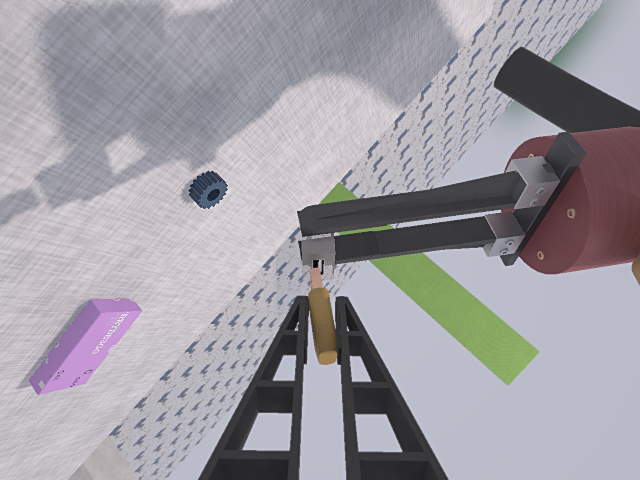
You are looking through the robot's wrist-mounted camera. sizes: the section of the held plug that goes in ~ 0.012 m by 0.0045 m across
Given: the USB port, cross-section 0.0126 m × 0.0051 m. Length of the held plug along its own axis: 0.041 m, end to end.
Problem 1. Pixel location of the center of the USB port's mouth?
[318, 267]
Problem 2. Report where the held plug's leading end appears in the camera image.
[314, 274]
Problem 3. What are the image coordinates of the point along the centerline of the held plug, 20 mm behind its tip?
[320, 312]
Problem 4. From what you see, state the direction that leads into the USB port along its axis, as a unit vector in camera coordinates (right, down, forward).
[-0.04, -0.79, 0.61]
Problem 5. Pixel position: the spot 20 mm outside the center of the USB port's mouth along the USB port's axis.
[319, 304]
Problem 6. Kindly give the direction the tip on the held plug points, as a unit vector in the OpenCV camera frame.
[-0.14, -0.78, 0.61]
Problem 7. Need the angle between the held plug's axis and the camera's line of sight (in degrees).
57
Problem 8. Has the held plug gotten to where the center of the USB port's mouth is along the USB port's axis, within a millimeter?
no
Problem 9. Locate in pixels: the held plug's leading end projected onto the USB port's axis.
[318, 274]
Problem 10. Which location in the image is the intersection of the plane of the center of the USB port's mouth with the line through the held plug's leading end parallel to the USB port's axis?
[314, 267]
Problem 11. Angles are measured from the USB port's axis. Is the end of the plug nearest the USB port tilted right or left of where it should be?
left
